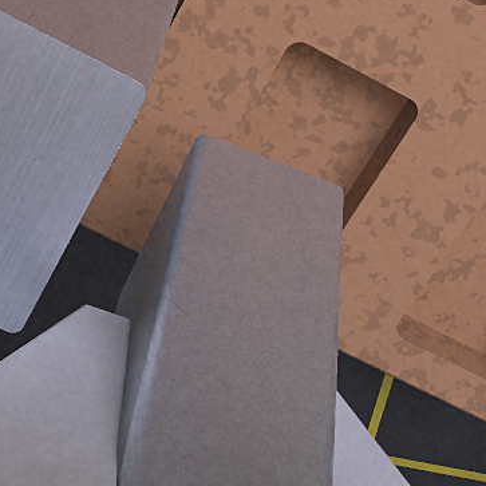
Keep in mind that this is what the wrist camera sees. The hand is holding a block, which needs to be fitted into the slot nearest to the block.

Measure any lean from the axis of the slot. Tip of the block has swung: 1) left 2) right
2
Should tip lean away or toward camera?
away
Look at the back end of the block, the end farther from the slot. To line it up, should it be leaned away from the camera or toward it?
Toward it
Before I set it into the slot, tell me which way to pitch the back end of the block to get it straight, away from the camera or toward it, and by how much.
Toward the camera by 15°
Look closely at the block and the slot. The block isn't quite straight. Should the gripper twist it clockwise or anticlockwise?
clockwise
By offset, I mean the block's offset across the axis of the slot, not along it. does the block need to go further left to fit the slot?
no
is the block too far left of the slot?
yes
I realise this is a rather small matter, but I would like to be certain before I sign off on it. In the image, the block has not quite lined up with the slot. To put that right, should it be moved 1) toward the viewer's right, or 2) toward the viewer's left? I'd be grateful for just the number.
1
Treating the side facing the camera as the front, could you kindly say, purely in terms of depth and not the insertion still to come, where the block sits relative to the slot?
Behind it
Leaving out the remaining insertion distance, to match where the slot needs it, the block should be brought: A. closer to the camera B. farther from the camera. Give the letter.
A
